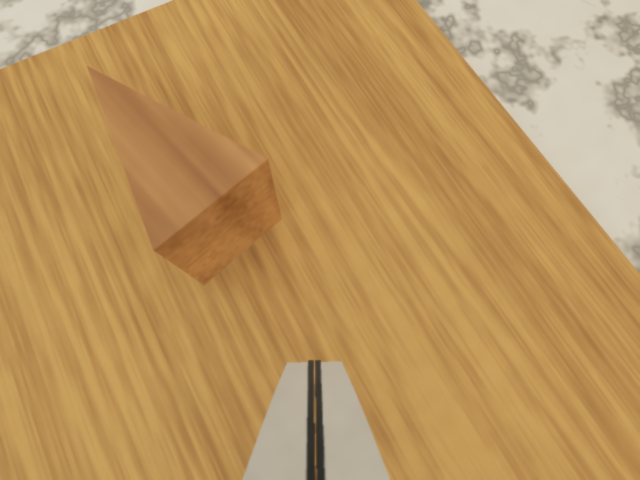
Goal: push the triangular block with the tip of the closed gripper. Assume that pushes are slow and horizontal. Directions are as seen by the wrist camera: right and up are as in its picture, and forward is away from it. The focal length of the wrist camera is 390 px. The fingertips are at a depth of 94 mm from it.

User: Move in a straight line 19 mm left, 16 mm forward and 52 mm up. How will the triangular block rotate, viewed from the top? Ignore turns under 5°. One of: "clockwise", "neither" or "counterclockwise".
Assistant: counterclockwise

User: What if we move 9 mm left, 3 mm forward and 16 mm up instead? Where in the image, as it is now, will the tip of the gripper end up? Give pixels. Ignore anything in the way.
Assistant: (278, 315)
